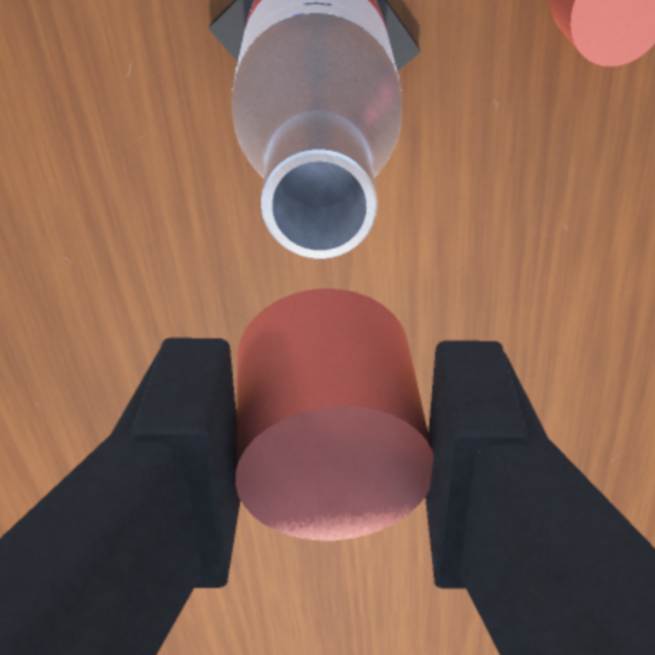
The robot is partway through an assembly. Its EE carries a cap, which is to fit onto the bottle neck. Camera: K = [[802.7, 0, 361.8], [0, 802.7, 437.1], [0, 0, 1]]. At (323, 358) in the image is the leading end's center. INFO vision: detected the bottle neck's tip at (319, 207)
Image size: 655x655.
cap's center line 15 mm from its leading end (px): (331, 435)

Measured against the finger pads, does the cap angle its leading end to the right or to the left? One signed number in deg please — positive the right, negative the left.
-5
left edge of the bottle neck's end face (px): (261, 208)

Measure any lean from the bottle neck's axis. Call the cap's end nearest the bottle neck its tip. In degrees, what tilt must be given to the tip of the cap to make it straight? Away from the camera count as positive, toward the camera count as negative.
+4°

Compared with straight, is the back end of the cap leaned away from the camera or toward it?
Away from the camera
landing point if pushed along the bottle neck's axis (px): (321, 240)
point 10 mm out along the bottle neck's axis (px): (320, 236)

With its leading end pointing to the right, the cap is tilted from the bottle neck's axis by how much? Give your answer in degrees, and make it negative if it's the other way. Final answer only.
-3

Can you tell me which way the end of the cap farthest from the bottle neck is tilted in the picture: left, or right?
Right
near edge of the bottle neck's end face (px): (318, 150)
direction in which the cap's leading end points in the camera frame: [-0.10, -0.71, 0.70]

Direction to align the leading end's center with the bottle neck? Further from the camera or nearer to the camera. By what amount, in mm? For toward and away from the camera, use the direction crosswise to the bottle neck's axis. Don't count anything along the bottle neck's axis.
5.9 mm nearer

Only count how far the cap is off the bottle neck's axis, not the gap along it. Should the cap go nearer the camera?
Yes
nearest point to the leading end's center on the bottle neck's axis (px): (321, 322)
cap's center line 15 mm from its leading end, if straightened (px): (325, 429)
